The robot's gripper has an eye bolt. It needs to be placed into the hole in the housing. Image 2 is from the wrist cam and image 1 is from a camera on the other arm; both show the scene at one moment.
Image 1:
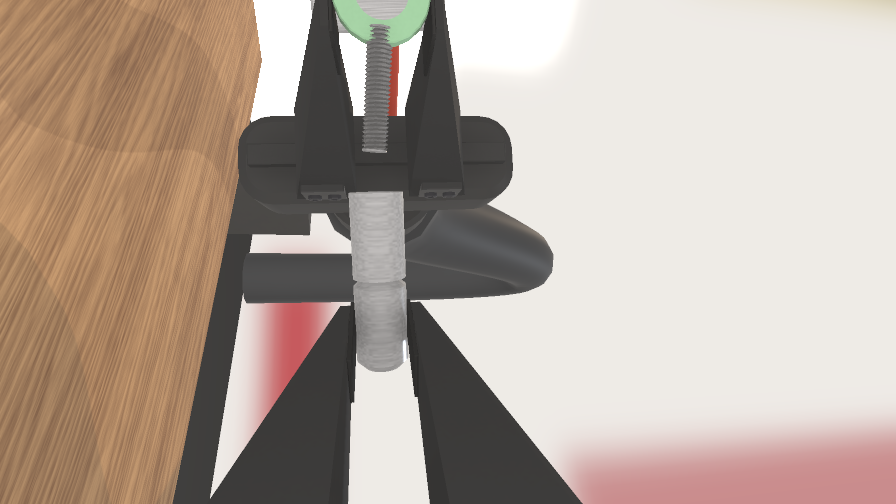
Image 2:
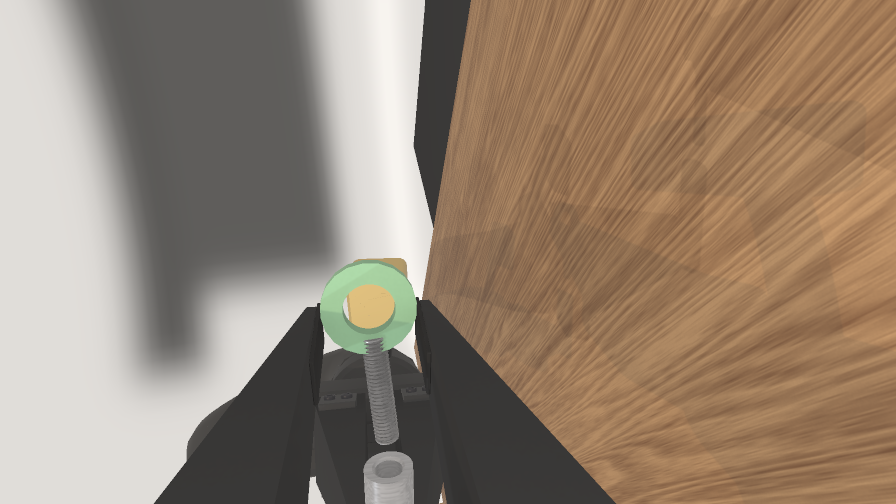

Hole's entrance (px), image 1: (375, 192)
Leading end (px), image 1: (374, 151)
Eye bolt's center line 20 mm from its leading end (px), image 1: (378, 60)
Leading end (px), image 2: (387, 437)
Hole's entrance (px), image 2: (388, 466)
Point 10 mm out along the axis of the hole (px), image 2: (387, 431)
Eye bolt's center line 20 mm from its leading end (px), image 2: (377, 363)
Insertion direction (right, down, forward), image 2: [0.01, 0.98, 0.22]
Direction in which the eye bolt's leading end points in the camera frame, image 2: [0.09, 0.97, 0.24]
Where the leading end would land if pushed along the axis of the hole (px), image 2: (388, 470)
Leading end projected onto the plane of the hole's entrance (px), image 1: (376, 192)
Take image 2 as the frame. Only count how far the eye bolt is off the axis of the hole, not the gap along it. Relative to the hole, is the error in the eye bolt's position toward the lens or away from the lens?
Toward the lens
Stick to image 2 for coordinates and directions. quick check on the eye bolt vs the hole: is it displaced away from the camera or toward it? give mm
toward the camera, 1 mm
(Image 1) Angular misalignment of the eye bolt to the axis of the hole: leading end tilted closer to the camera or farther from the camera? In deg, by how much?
0.3° closer
